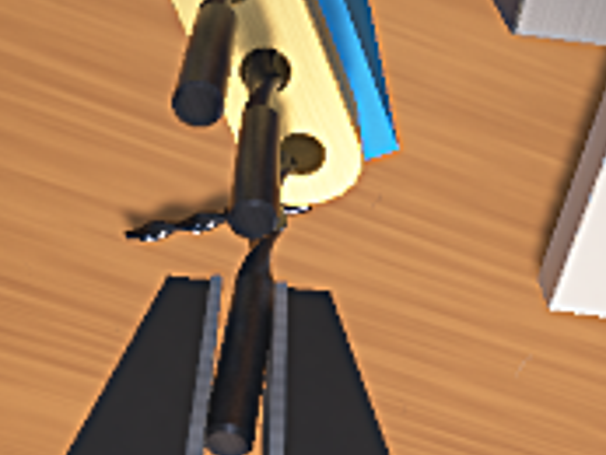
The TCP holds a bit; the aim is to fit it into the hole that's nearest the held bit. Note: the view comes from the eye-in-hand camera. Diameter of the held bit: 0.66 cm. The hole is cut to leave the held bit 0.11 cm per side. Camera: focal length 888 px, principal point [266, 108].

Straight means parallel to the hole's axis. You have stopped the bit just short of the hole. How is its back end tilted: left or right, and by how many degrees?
Left, 5°

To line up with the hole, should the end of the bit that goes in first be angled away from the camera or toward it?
away

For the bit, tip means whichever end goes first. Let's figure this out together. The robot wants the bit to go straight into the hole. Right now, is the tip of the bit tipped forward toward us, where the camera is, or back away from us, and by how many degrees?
Forward toward us, 5 degrees.

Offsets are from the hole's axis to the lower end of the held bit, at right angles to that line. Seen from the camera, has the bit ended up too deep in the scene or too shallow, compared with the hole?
Too shallow

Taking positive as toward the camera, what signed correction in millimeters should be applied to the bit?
-1.4 mm

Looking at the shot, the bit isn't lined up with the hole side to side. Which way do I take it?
Right

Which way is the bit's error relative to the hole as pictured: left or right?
Left

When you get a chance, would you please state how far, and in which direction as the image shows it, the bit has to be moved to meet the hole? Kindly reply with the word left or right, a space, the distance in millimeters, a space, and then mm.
right 3.8 mm
